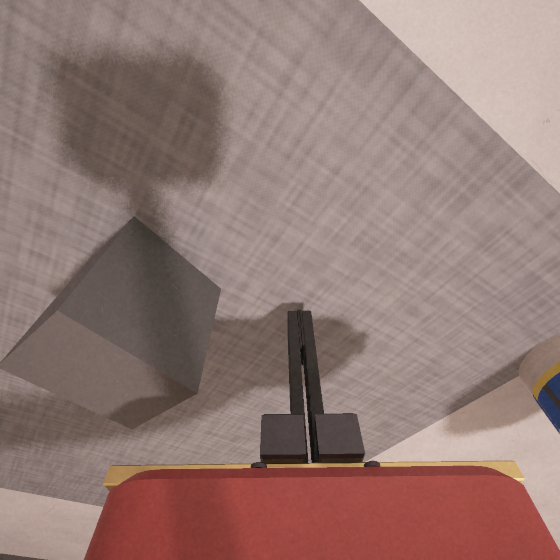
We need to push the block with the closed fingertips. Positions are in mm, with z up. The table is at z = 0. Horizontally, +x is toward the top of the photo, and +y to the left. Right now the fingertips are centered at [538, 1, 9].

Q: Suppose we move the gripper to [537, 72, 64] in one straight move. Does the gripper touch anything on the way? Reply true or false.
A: true

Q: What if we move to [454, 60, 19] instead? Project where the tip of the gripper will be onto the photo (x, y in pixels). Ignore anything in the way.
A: [207, 421]

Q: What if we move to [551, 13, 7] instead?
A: [277, 299]
